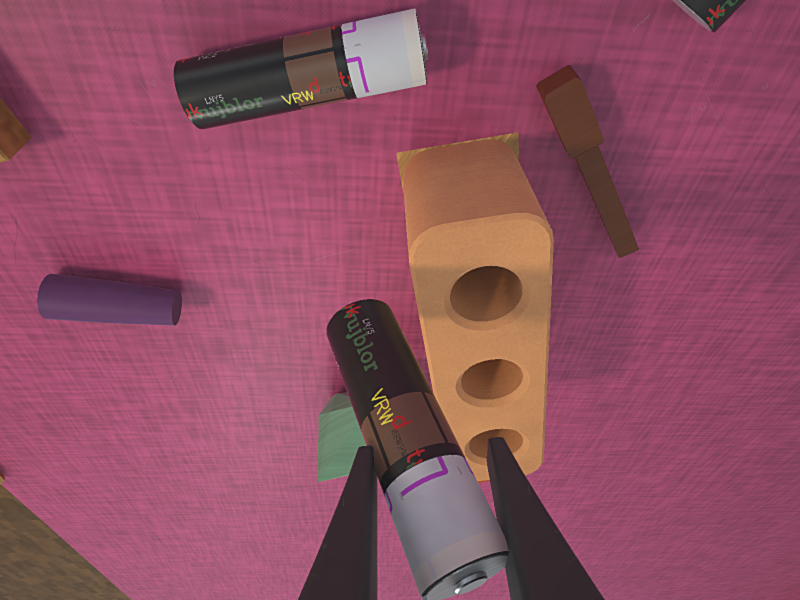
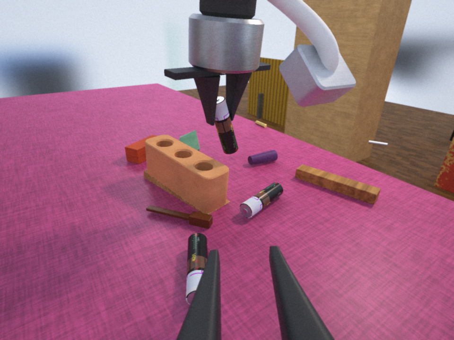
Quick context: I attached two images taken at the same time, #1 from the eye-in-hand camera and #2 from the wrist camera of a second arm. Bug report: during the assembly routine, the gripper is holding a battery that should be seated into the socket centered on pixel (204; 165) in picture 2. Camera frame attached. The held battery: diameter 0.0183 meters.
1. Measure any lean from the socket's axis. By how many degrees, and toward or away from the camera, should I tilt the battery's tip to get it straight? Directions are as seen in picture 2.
8 degrees, toward the camera.

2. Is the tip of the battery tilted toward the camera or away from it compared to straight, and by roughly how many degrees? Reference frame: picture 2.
Away from the camera, 8°

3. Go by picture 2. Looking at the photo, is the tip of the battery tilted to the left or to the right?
To the right.

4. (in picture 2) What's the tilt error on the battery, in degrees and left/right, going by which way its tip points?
18° right

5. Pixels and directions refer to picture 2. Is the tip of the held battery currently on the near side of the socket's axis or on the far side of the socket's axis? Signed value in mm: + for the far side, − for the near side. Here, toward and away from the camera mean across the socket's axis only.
+19.8

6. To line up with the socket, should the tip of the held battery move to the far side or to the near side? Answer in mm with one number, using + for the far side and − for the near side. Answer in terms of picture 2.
-19.8

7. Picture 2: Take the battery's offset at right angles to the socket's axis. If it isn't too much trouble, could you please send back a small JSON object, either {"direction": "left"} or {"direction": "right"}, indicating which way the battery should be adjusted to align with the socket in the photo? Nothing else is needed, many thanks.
{"direction": "left"}

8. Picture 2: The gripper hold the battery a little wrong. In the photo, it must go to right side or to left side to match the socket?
Left side
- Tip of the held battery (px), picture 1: x=359, y=323
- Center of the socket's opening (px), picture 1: x=487, y=299
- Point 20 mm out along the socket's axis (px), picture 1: x=500, y=349
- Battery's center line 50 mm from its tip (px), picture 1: x=435, y=500
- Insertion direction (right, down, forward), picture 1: [-0.03, -0.65, 0.76]
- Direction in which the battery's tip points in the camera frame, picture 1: [-0.35, -0.67, 0.65]
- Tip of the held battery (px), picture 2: x=230, y=149
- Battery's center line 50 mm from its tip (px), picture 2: x=220, y=112
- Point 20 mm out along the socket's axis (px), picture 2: x=204, y=149
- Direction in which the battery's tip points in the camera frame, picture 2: [0.24, 0.76, 0.60]
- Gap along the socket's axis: 12.2 mm
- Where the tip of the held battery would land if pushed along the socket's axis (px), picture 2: x=230, y=158
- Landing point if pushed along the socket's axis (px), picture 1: x=361, y=294
